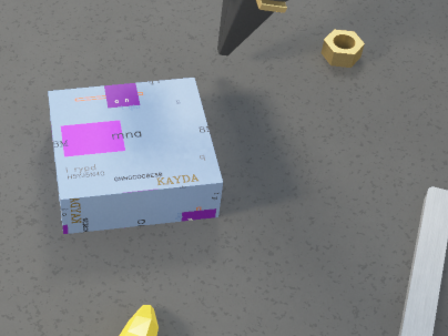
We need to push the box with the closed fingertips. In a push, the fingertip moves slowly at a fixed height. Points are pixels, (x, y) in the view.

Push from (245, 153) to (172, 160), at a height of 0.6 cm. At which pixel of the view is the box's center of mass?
(131, 152)

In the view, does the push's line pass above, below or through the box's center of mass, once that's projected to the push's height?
Through it

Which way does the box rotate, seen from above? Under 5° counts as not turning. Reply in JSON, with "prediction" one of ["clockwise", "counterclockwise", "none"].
{"prediction": "none"}
